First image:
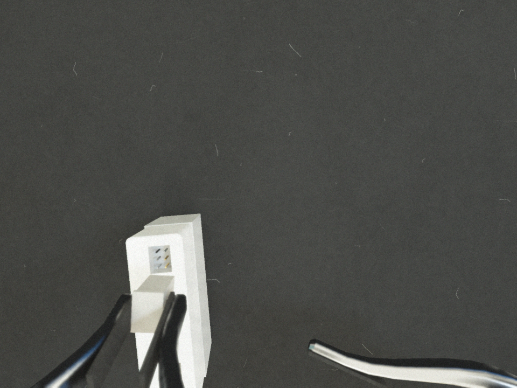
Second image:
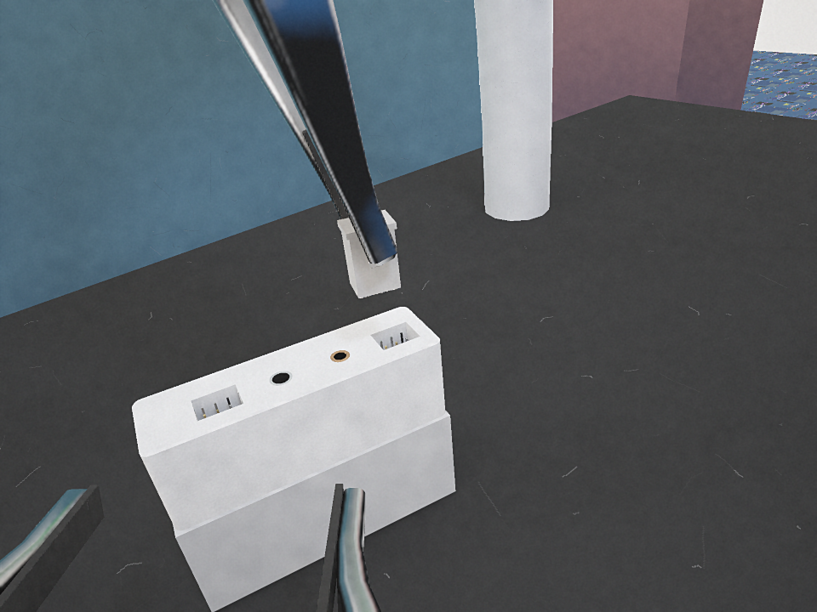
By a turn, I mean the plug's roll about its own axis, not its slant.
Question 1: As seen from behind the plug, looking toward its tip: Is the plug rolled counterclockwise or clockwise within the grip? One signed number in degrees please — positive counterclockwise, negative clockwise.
-3
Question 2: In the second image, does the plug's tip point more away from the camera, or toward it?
away
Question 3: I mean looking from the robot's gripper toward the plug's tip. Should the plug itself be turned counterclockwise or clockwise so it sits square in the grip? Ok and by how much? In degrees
counterclockwise, 3°
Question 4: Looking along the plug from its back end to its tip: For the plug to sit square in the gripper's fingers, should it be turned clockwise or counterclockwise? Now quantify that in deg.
counterclockwise, 3°
